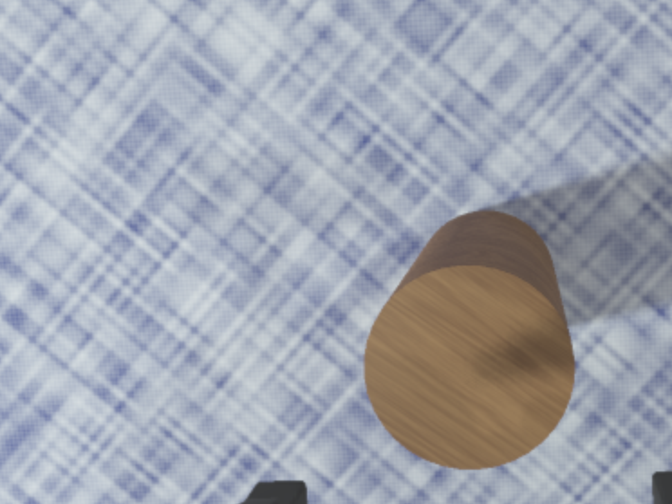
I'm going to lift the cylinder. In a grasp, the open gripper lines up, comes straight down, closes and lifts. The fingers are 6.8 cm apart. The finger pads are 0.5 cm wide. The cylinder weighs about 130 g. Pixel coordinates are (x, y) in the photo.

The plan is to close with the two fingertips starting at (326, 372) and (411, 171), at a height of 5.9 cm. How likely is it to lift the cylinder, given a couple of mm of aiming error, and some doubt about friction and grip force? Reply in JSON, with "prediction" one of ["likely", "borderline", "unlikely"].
{"prediction": "unlikely"}
